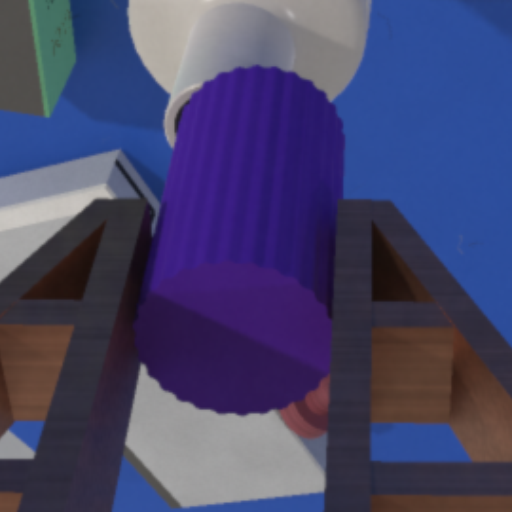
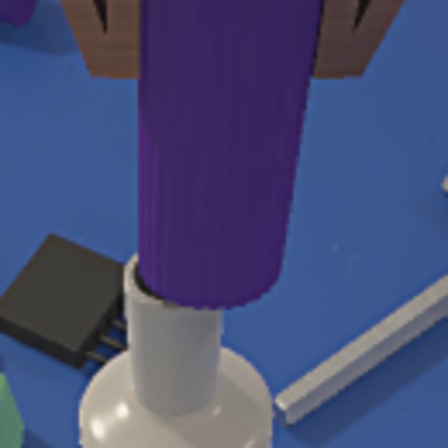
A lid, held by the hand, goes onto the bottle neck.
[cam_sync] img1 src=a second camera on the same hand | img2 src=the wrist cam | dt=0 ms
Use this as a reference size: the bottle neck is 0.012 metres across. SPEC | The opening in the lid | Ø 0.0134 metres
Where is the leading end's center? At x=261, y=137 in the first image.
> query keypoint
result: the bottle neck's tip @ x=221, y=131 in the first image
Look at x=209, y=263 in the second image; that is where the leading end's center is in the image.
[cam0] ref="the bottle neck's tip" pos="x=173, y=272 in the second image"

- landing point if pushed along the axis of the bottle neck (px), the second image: x=209, y=270
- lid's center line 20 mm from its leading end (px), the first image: x=246, y=257
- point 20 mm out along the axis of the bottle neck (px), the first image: x=190, y=259
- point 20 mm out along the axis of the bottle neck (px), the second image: x=170, y=74
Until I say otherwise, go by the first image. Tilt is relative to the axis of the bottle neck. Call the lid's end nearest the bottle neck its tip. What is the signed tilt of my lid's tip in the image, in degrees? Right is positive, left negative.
-2°
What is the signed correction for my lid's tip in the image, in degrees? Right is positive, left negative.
2°
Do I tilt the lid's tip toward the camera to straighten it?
Yes.
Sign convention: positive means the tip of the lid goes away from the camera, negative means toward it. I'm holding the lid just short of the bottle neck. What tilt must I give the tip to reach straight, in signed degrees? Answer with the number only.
-4
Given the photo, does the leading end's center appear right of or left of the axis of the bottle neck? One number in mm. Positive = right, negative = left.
4.2
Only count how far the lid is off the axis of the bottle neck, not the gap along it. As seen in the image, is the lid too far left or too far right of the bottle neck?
Too far right
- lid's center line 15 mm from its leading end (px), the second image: x=221, y=114
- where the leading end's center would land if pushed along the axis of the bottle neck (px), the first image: x=262, y=133
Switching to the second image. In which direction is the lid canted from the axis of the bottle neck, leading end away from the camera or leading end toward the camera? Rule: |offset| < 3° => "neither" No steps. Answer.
toward
